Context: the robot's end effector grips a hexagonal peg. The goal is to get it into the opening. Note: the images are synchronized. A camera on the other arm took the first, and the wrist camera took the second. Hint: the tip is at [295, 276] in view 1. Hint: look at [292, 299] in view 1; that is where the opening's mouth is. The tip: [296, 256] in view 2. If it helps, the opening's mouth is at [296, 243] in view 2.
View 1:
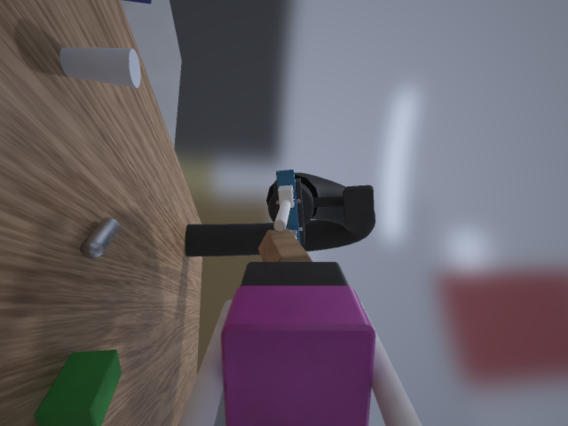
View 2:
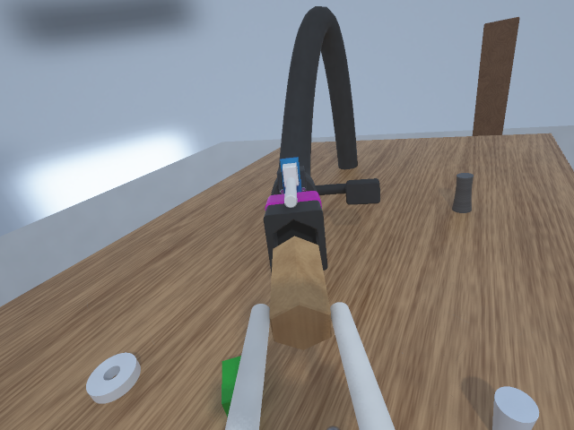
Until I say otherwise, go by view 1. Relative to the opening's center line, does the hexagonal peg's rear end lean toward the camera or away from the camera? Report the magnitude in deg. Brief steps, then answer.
Tip at [295, 276]
50 mm back along its center line: [280, 250]
If it were straight, that would be at [292, 250]
The difference has a component of 1.2 px toward the camera
At about 1.16 px/mm, that's 1.2 / 1.16 = 1.0 mm
Its rear end leans asin(1.0 / 50) = 1° that way, so its tip points away from the camera
Answer: toward, 1°
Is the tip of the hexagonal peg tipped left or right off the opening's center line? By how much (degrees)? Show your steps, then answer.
Tip at [295, 276]
50 mm back along its center line: [280, 250]
If it were straight, that would be at [292, 250]
The difference has a component of 12.2 px left
At about 1.22 px/mm, that's 12.2 / 1.22 = 10.0 mm
Its rear end leans asin(10.0 / 50) = 12° that way, so its tip points right
Answer: right, 12°
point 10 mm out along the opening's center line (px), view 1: [292, 290]
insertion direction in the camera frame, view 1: [0.00, 0.23, -0.97]
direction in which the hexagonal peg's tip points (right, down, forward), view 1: [0.20, 0.23, -0.95]
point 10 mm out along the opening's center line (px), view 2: [296, 249]
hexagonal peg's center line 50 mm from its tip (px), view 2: [300, 313]
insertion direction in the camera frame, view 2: [0.02, -0.30, 0.96]
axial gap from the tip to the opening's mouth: 28.5 mm
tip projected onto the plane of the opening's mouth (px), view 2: [296, 240]
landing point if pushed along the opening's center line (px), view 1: [297, 299]
